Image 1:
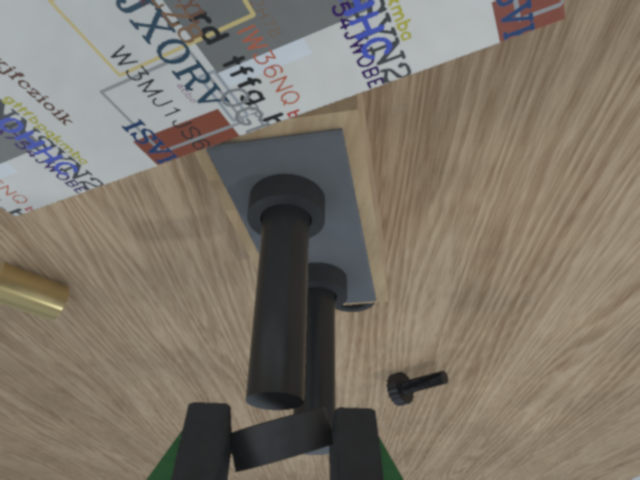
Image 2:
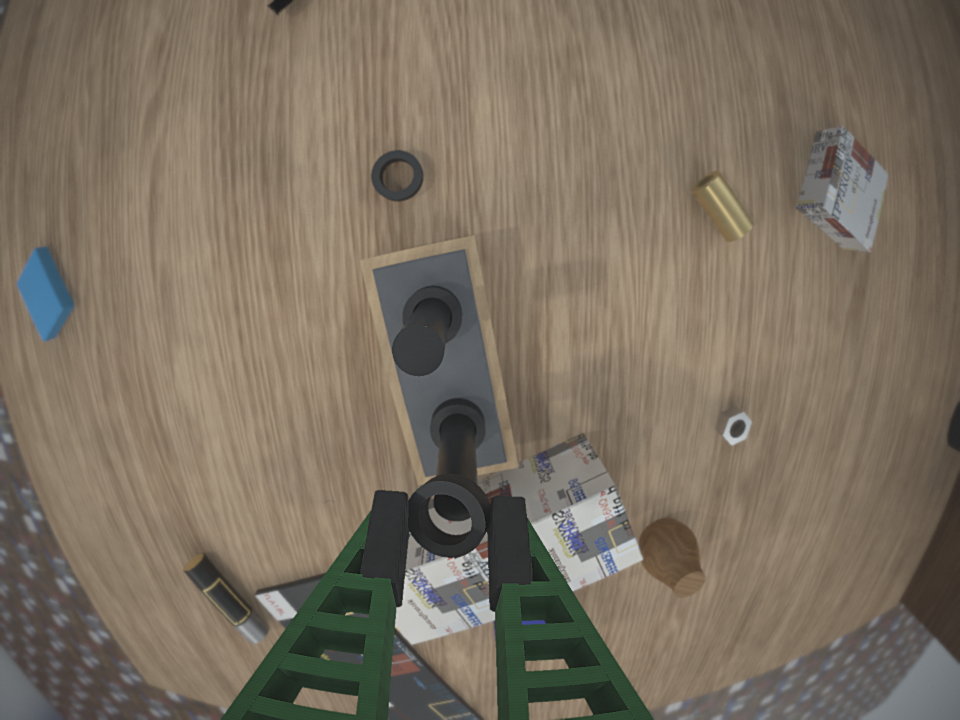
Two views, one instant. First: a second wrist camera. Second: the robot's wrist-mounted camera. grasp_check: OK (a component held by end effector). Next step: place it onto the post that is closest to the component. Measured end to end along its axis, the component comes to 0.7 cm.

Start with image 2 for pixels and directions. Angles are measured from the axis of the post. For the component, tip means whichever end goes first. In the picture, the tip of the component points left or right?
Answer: right
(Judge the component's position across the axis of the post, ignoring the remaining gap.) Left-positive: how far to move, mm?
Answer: -0.8 mm
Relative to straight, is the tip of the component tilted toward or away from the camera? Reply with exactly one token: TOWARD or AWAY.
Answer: AWAY
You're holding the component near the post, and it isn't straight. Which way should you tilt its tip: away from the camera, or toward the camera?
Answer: toward
